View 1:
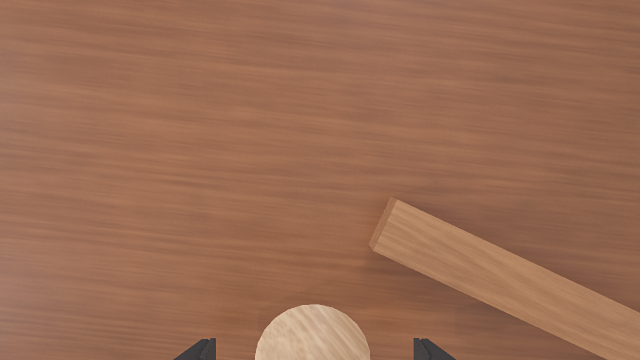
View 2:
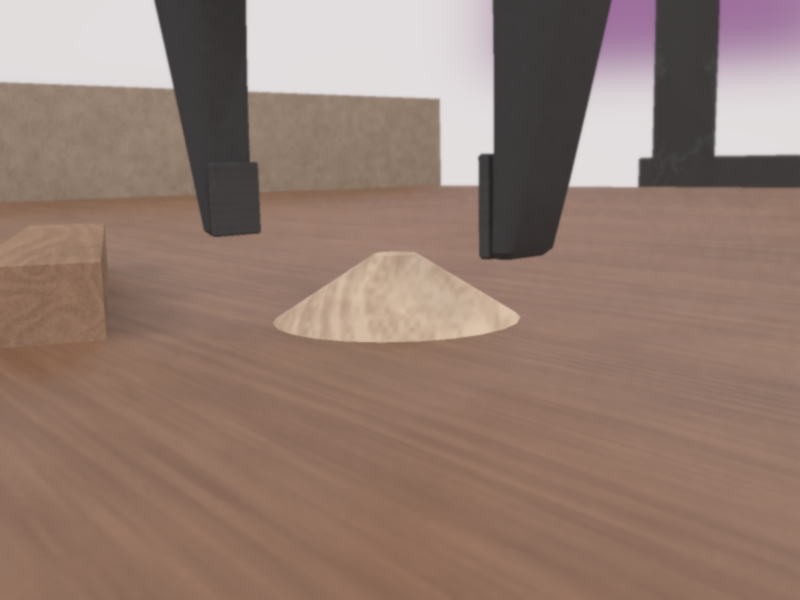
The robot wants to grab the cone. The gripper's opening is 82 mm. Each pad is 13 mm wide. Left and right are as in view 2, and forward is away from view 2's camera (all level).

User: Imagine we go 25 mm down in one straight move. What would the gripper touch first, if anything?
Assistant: The table
